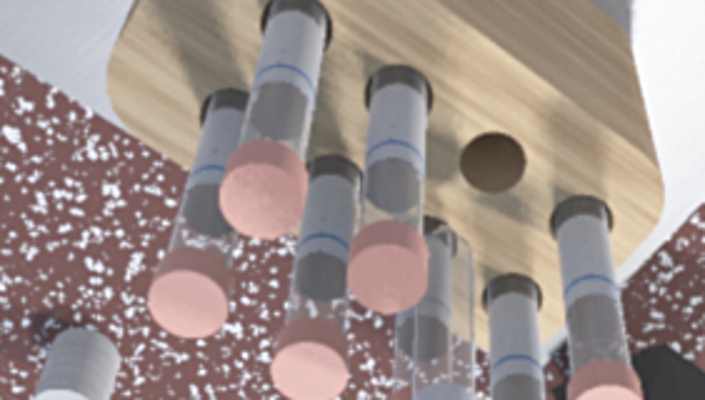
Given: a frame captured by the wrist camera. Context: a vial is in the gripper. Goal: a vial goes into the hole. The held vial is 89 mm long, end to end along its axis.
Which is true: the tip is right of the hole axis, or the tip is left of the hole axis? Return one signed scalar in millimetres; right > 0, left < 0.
-7.6
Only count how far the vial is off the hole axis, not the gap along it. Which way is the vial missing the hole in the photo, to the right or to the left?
It's missing it to the left.
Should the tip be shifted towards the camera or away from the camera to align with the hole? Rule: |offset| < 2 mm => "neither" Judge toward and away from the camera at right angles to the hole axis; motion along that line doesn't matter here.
towards
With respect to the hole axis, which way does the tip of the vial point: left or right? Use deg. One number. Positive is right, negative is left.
0
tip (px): [445, 230]
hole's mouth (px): [493, 162]
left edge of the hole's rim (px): [459, 163]
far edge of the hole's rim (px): [493, 193]
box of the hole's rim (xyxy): [459, 131, 526, 193]
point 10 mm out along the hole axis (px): [494, 195]
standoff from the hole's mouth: 10.2 mm
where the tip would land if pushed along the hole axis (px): [445, 196]
